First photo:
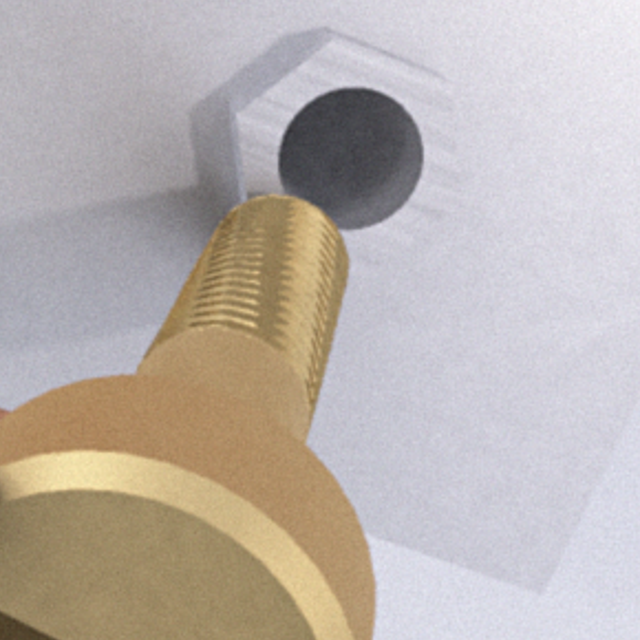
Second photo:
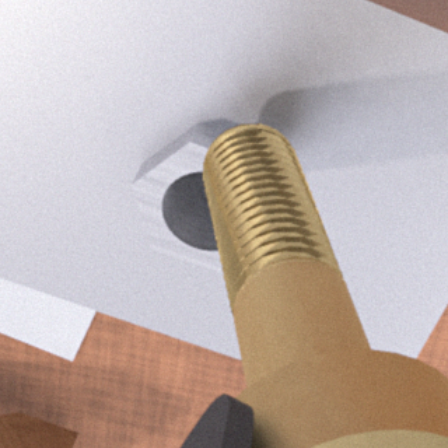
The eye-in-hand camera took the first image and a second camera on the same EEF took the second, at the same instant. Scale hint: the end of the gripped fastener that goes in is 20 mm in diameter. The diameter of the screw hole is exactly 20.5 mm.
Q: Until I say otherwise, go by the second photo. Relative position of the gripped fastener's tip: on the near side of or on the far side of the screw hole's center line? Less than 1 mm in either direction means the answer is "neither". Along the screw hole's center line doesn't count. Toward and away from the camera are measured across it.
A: Near side

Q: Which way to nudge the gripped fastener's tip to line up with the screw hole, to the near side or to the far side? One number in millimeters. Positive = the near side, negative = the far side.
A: -16.1

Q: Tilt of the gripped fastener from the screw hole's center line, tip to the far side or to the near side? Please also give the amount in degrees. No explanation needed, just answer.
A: Far side, 7°

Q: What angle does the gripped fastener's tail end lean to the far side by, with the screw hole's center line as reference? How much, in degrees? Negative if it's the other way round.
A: -7

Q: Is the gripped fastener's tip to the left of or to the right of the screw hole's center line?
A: Right

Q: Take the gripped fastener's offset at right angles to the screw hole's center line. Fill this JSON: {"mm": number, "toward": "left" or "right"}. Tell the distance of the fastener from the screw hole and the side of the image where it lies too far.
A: {"mm": 5.3, "toward": "right"}
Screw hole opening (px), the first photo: (350, 159)
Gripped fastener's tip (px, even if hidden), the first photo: (278, 260)
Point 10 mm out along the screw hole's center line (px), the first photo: (365, 176)
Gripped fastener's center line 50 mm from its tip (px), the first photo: (222, 403)
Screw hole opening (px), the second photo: (208, 212)
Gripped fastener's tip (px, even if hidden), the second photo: (249, 164)
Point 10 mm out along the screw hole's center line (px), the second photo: (199, 237)
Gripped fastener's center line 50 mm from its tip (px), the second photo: (289, 300)
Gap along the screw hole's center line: 2.6 mm
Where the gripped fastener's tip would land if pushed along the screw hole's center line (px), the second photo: (251, 158)
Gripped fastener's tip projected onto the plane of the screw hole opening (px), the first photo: (276, 254)

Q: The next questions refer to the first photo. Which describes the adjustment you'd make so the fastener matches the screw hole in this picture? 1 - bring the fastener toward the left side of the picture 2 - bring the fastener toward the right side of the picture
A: 2

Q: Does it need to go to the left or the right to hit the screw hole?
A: right
